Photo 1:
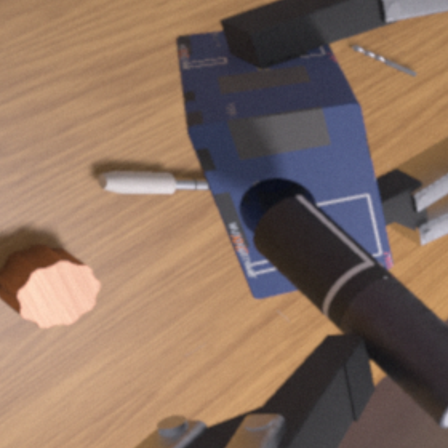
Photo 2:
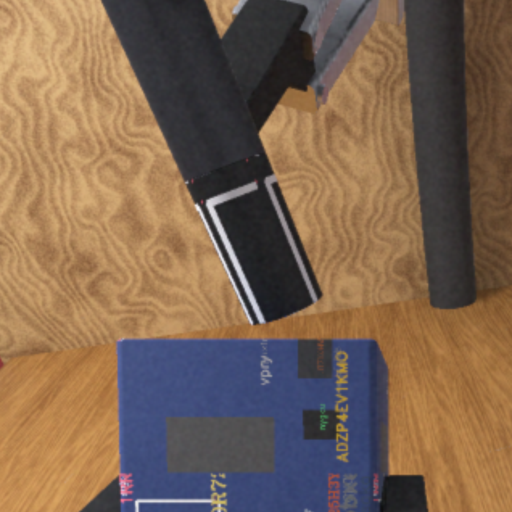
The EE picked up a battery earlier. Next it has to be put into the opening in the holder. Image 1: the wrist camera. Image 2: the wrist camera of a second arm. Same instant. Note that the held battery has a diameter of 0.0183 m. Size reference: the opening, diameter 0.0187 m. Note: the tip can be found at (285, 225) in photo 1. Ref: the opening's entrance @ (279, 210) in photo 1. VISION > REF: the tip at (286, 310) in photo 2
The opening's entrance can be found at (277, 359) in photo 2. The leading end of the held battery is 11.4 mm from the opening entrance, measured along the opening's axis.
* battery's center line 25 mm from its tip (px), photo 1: (353, 289)
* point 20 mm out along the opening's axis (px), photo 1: (290, 252)
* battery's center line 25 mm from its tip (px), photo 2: (238, 198)
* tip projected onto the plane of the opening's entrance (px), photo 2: (287, 359)
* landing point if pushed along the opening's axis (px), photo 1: (278, 202)

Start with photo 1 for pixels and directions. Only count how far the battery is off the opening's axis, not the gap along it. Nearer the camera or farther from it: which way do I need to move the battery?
Farther from it.

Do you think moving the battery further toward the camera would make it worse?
Yes

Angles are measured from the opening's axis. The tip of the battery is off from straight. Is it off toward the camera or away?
toward

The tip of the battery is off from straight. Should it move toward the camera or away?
away

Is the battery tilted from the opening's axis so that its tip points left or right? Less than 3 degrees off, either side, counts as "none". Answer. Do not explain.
left

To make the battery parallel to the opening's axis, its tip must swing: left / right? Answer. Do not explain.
right

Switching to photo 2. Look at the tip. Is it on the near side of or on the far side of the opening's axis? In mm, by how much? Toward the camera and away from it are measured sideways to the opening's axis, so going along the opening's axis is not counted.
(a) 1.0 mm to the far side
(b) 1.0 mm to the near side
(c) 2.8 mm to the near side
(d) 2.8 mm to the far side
b
